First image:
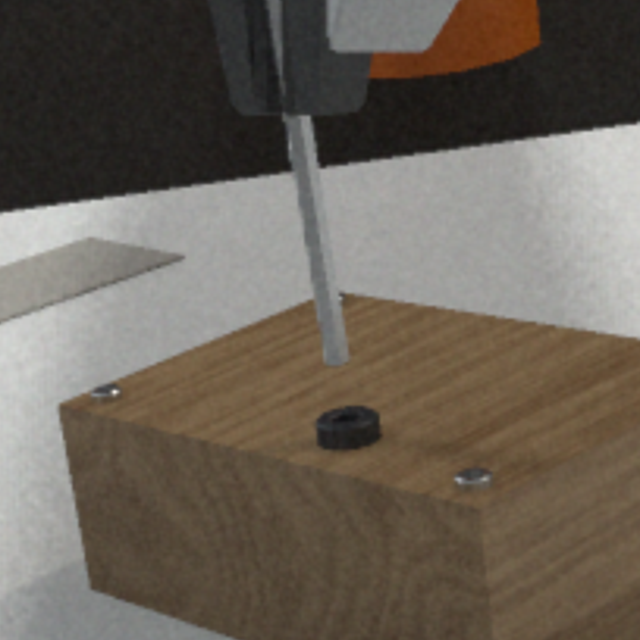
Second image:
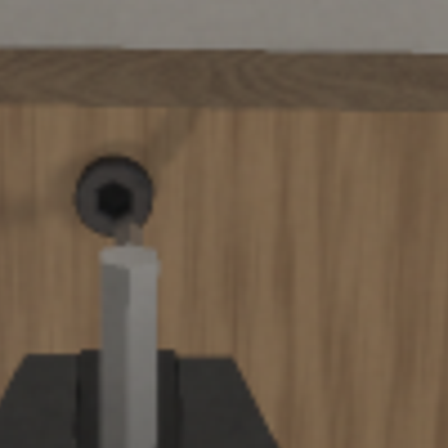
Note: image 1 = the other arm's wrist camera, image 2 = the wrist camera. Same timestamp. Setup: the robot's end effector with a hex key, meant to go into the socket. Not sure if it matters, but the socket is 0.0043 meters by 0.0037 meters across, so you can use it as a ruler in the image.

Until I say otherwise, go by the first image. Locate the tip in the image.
(337, 363)
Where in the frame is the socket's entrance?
(346, 416)
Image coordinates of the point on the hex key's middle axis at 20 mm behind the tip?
(314, 222)
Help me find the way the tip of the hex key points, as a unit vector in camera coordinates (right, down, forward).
[0.18, 0.94, 0.28]
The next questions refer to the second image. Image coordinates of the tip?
(129, 236)
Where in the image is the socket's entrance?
(113, 201)
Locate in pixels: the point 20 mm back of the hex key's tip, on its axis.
(128, 312)
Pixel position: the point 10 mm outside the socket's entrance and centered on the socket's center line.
(108, 232)
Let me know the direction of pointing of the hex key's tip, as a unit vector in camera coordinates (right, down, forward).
[0.00, -0.27, 0.96]
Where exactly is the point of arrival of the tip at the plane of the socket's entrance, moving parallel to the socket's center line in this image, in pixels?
(131, 215)
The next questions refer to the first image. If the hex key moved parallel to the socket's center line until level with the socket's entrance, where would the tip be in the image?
(343, 410)
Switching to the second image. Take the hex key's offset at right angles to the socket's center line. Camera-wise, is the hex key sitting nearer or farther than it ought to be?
farther
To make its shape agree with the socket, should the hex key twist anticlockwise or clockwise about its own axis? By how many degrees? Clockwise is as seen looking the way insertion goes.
Hard to tell from this view: probably between 18° clockwise and 16° anticlockwise. A closer look or another angle would help.
